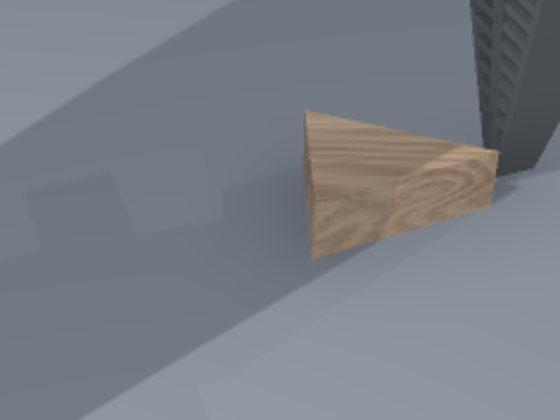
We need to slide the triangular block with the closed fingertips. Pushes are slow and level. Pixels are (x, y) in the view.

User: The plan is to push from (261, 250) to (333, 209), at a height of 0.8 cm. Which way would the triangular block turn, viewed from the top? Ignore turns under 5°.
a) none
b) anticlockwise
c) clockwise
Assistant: b
